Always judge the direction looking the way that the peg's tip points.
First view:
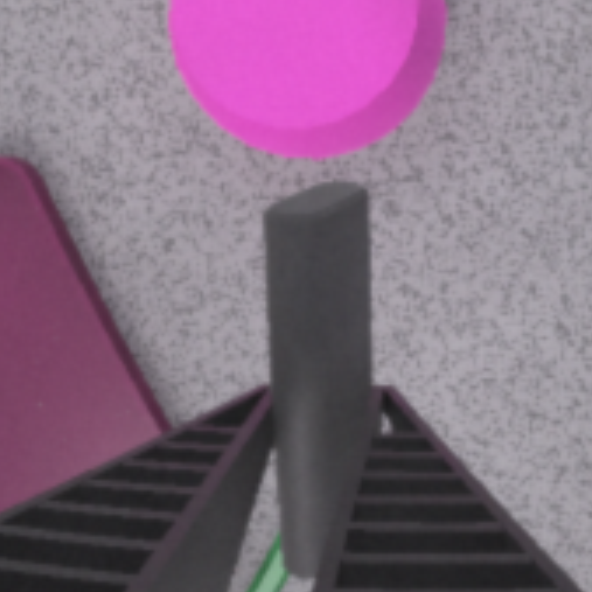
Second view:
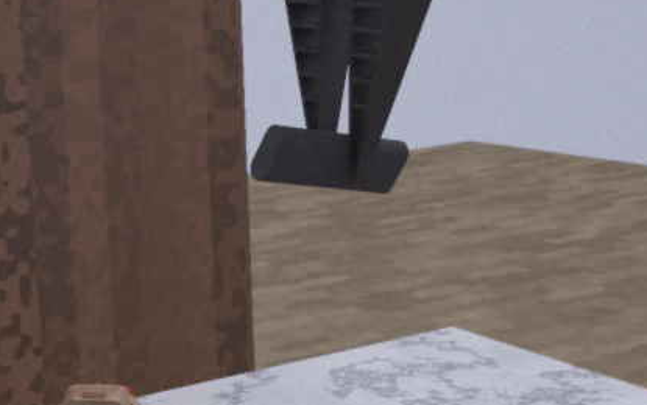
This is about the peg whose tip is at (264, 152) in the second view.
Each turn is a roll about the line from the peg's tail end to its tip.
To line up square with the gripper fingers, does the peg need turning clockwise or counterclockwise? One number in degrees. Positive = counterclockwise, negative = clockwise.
-24

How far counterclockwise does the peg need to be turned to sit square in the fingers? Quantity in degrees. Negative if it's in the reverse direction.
-24

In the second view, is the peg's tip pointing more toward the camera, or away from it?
toward
